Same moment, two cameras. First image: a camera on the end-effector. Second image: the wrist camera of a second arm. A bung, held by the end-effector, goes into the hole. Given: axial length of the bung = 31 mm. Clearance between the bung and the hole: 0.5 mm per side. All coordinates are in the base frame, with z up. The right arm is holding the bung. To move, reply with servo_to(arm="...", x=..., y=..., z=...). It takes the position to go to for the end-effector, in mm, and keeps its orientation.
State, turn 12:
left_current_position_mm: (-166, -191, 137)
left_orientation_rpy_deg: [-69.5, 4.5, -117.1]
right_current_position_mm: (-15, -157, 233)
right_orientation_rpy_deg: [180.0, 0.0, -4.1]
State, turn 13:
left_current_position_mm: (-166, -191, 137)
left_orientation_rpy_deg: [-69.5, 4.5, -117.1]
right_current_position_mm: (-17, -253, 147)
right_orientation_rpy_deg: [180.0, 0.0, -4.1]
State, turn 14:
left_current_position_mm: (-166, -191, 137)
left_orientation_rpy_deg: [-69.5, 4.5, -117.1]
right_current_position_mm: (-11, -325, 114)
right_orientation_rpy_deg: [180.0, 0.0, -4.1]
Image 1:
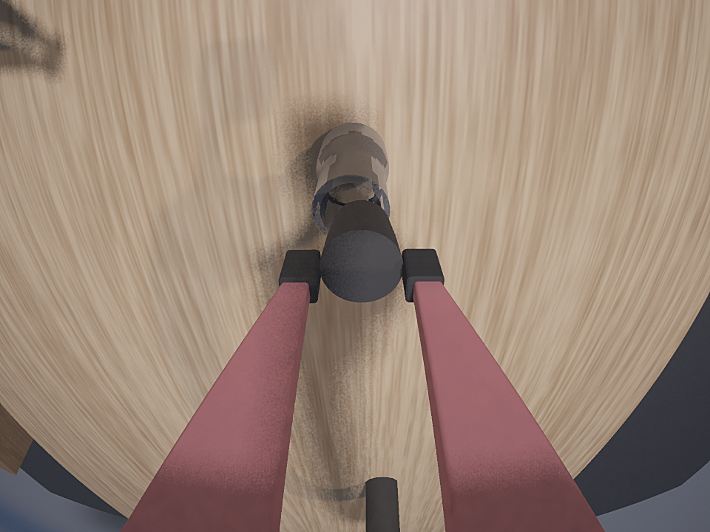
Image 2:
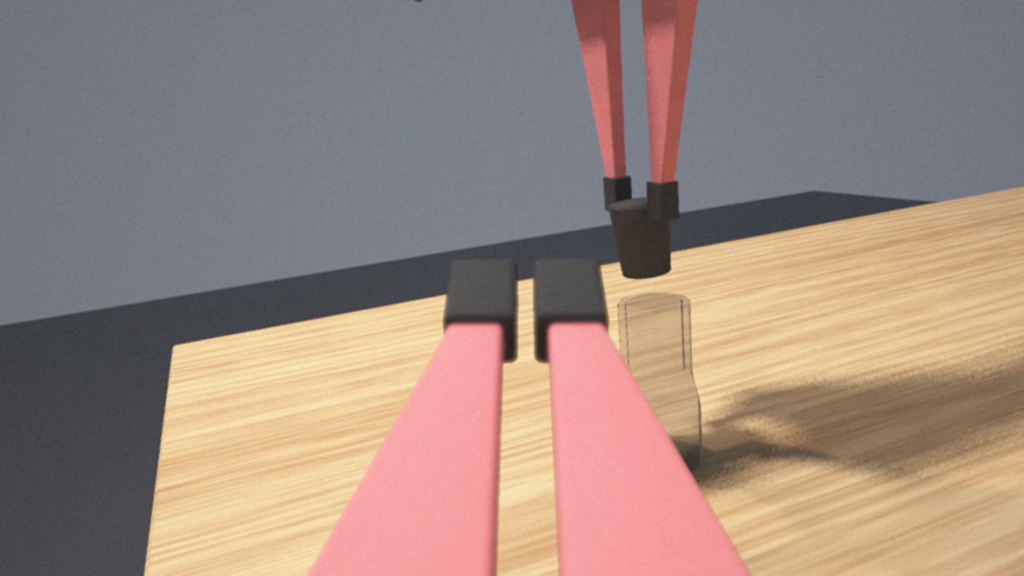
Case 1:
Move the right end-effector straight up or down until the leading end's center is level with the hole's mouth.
servo_to(arm="right", x=-11, y=-325, z=101)
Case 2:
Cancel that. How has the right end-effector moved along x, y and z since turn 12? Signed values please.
(4, -168, -119)
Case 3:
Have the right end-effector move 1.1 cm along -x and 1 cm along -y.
servo_to(arm="right", x=-22, y=-335, z=114)
